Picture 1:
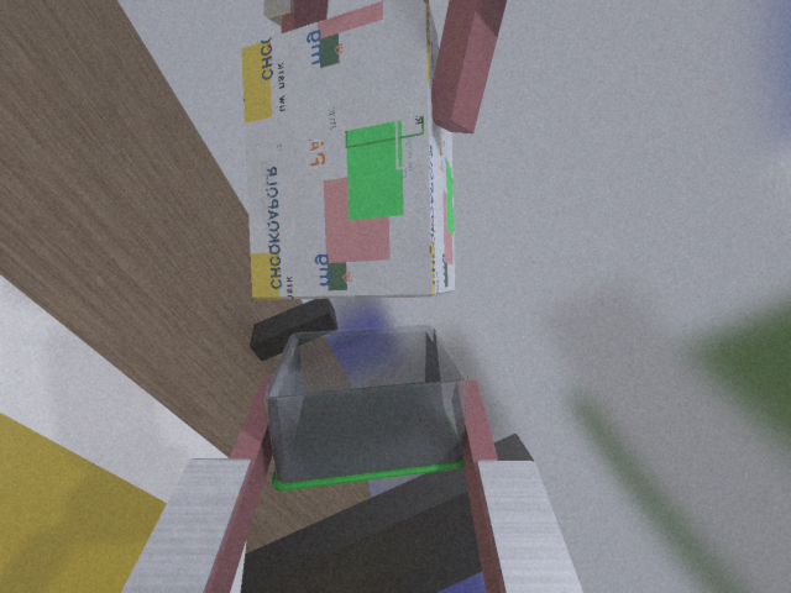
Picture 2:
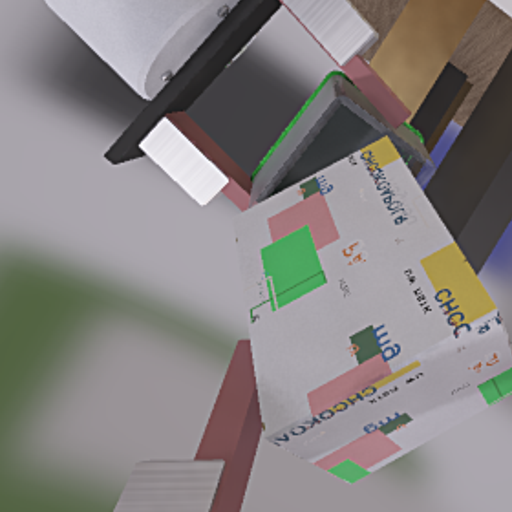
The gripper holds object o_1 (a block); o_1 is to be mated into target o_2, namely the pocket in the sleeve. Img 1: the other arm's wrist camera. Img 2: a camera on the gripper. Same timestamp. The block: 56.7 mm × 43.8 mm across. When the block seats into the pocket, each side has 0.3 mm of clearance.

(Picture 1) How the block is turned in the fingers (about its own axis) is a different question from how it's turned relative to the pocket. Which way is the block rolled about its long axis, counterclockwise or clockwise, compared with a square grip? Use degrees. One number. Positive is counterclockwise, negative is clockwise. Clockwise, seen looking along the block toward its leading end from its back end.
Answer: 19

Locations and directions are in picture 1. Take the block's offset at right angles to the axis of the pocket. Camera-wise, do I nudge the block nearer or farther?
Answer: farther

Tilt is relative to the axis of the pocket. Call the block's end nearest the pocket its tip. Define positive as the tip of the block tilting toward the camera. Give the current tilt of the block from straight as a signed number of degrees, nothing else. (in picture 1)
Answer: 14

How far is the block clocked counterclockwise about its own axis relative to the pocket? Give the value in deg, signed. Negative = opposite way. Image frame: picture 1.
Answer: -26

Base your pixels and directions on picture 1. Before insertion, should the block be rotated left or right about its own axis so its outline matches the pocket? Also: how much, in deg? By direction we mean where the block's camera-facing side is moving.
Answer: 26° right
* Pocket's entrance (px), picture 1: (366, 353)
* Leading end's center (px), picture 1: (364, 295)
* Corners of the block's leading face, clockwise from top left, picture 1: (256, 299), (326, 294), (452, 292), (429, 297)
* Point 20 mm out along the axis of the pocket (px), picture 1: (364, 303)
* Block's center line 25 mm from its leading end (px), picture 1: (362, 223)
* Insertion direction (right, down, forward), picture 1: [0.01, 0.96, 0.28]
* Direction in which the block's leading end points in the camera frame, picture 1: [0.03, 1.00, 0.04]
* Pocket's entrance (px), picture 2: (343, 192)
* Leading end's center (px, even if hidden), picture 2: (338, 216)
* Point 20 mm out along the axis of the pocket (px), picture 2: (347, 216)
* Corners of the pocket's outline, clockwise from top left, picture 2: (341, 104), (428, 169), (344, 264), (255, 215)
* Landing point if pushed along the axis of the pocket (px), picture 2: (334, 186)
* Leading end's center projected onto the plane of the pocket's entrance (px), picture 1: (367, 358)
